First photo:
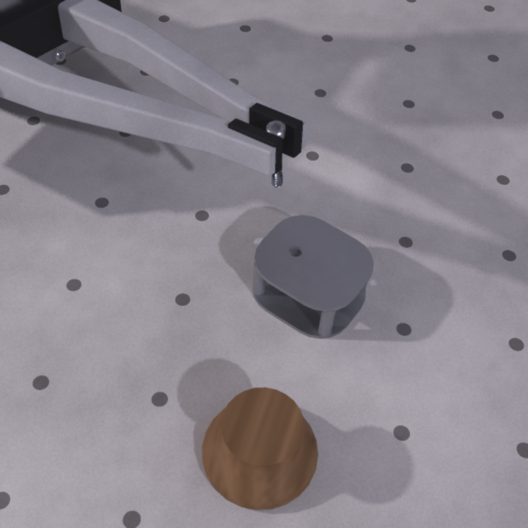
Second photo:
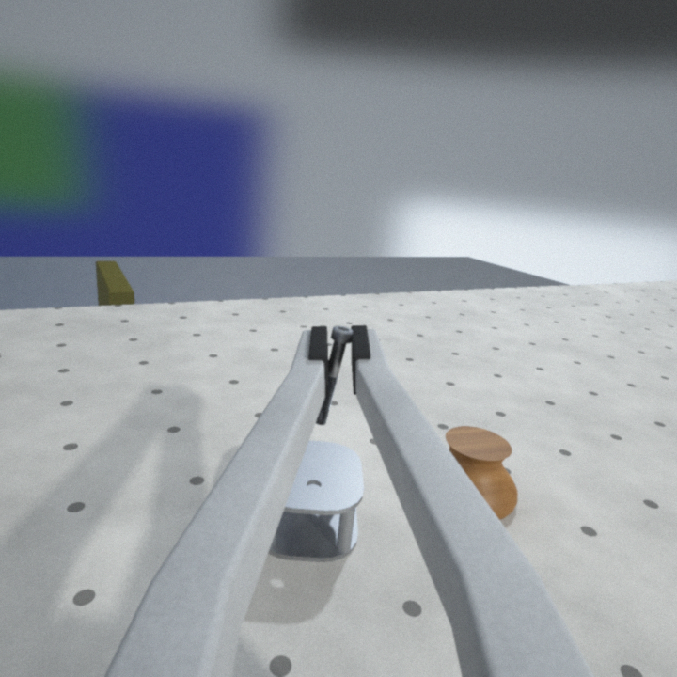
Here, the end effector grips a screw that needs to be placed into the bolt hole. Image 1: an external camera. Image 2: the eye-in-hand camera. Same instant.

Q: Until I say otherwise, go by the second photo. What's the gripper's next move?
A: Swing the screw's rear end 8 deg to the left, pivoting on its bottom. Shift the screw 11 mm away from the viewer. Then guide it straight in.

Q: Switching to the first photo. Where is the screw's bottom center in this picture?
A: [277, 183]

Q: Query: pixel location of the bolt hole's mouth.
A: [295, 251]

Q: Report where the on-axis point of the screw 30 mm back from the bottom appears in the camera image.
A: [275, 129]

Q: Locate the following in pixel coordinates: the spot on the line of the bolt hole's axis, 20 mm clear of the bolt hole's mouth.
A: [300, 217]

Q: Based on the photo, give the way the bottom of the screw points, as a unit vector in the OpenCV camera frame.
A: [0.03, 0.50, 0.87]

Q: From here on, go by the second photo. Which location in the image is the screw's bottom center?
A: [319, 422]

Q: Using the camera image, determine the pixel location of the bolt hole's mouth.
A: [313, 484]

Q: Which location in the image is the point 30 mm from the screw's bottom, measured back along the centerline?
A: [342, 332]

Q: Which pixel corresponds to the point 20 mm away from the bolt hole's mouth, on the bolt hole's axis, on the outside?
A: [318, 434]

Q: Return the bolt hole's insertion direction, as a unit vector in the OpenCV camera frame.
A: [-0.09, 0.94, 0.32]

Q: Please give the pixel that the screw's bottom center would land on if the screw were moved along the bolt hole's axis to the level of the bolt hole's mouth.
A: [312, 505]

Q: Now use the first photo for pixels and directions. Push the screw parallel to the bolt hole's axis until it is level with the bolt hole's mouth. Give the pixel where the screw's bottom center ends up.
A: [272, 236]
